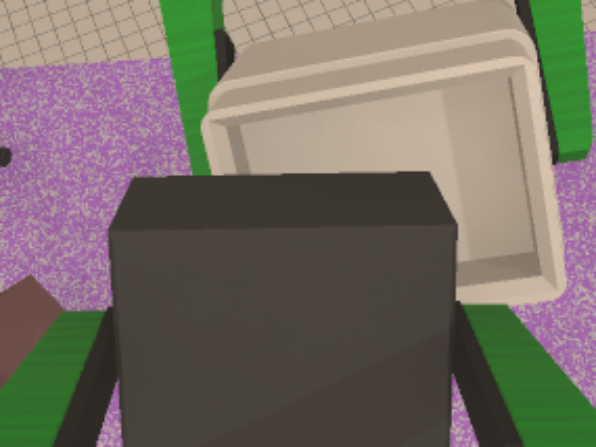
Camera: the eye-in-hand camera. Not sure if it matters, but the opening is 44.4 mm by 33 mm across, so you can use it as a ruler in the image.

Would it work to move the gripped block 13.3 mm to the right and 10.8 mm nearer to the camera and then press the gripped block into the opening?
Not yet. Tilt the gripped block's tail end 7° to the left and 4° further from the camera, pivoting on its leading end. Turn it 11° anticlockwise, as seen from its tail end. Then make that move, and slide it straight in.
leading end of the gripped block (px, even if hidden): (283, 273)
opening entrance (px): (383, 206)
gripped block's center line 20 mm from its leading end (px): (284, 331)
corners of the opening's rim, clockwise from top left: (223, 130), (512, 79), (543, 281), (269, 318)
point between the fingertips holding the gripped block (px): (284, 327)
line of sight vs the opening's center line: 21°
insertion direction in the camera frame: [0.14, -0.31, 0.94]
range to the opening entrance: 15.3 cm
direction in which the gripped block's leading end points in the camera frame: [0.00, -0.27, 0.96]
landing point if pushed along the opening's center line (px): (289, 251)
